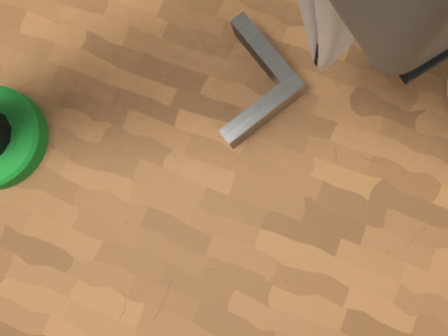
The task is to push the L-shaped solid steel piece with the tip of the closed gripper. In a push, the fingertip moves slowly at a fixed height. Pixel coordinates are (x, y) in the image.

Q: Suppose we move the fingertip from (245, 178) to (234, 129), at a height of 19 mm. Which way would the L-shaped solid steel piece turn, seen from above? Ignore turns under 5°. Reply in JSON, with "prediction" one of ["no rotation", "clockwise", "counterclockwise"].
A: {"prediction": "clockwise"}

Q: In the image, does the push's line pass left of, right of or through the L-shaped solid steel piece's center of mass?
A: Left of it

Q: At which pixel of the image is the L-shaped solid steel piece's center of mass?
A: (262, 83)

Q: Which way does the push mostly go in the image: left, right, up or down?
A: up
